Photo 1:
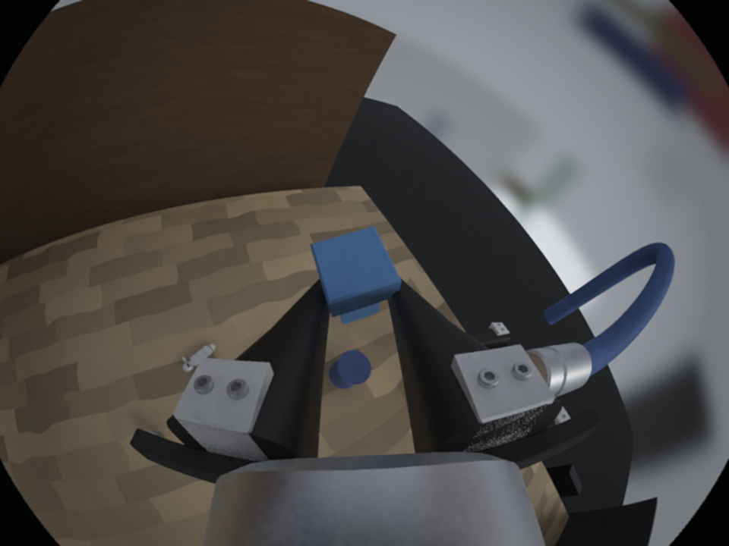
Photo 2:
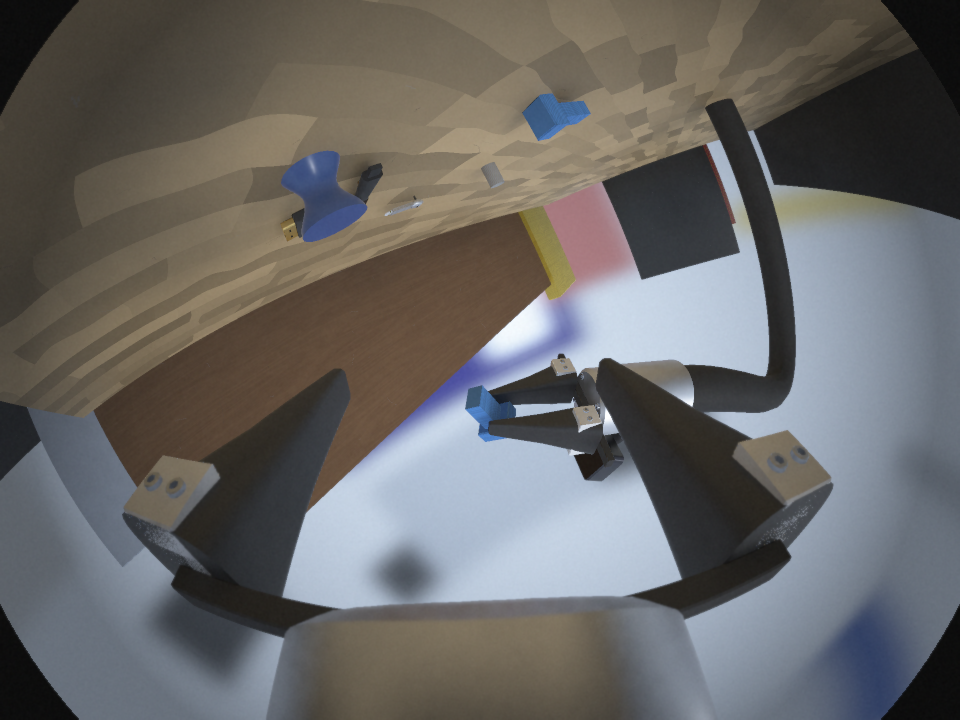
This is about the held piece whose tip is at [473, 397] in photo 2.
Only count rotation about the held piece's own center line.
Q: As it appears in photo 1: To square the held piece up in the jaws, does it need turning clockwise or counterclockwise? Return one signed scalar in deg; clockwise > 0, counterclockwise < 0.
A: 17

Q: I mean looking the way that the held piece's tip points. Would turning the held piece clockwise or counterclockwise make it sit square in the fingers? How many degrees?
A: Clockwise, 17°
